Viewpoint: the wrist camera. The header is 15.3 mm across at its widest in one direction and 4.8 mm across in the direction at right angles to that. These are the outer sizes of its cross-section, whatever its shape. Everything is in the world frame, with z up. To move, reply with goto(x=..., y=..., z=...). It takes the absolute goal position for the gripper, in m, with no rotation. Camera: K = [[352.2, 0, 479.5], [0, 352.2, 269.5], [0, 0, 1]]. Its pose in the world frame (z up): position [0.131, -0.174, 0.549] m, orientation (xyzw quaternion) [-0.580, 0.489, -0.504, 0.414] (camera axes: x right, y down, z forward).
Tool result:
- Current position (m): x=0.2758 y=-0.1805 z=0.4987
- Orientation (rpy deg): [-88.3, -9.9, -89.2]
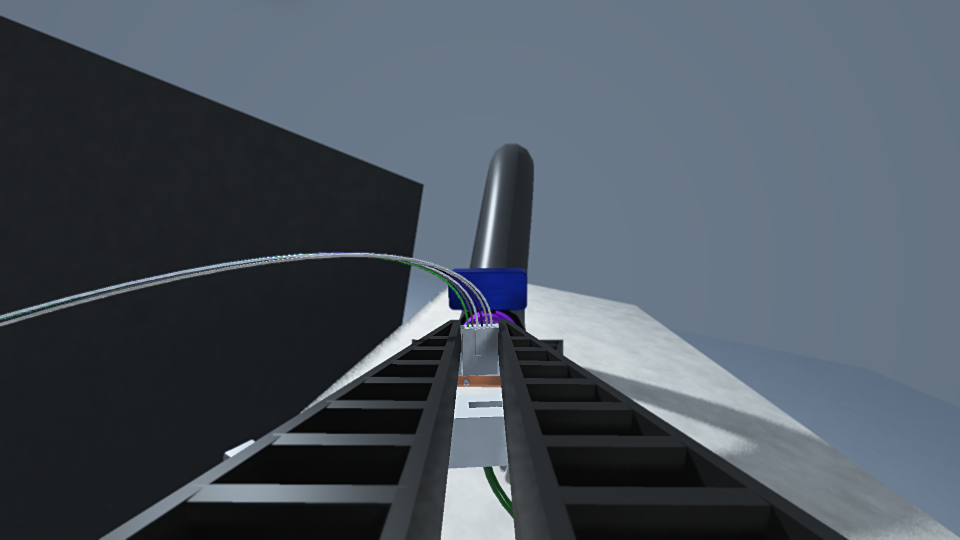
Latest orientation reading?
[-88.3, -9.9, -89.2]

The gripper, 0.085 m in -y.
goto(x=0.2758, y=-0.2655, z=0.4987)

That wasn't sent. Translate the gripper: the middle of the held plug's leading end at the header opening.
goto(x=0.2808, y=-0.1863, z=0.4824)
